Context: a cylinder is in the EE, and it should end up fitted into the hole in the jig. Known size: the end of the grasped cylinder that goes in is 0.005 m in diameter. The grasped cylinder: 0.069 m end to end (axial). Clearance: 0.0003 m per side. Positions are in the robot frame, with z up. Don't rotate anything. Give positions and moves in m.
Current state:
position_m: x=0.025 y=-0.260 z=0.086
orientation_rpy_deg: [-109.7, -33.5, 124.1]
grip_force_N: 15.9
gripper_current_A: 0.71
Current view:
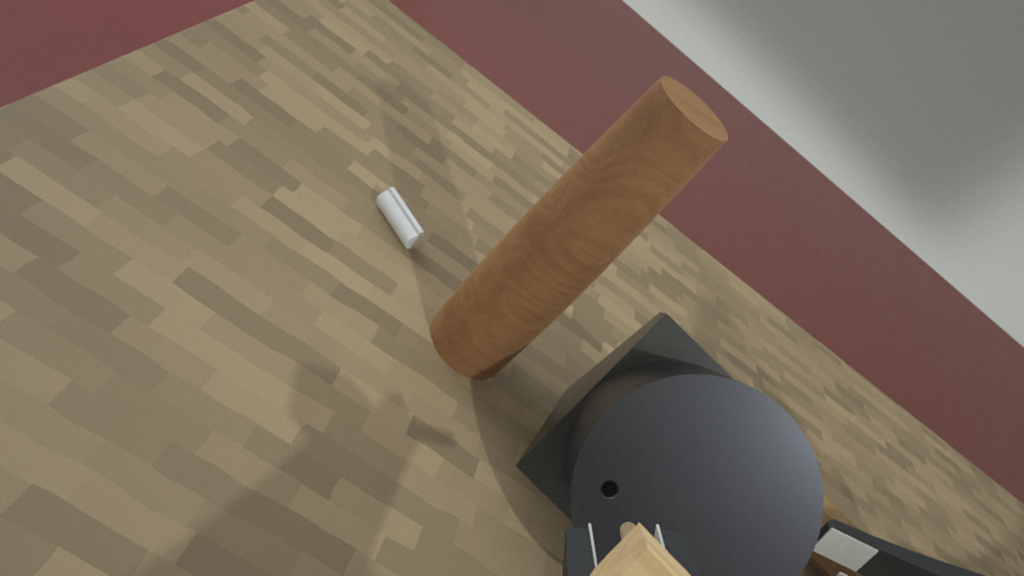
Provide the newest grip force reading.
15.9 N
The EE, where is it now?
x=0.025 y=-0.260 z=0.086
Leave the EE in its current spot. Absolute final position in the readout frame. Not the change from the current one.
x=0.025 y=-0.260 z=0.086
